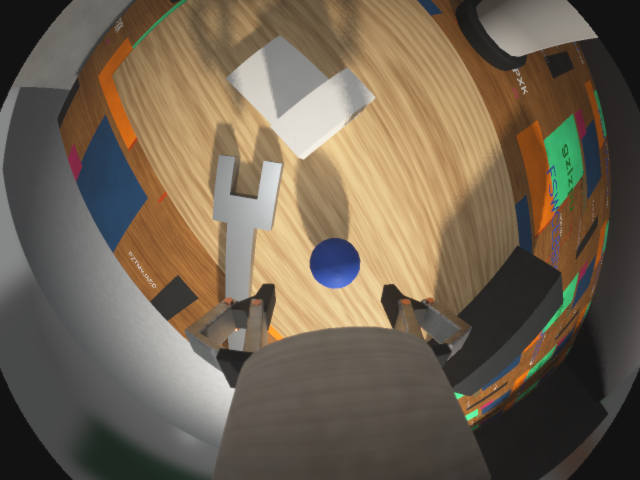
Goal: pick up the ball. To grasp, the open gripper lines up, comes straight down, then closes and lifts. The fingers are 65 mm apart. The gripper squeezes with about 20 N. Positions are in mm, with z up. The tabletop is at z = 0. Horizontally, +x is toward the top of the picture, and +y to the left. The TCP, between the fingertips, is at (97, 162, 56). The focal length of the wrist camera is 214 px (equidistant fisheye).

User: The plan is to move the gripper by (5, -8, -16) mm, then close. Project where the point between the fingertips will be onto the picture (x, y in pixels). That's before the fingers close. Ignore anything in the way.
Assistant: (341, 274)

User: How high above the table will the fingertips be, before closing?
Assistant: 40 mm

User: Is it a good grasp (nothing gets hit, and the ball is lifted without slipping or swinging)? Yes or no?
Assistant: No
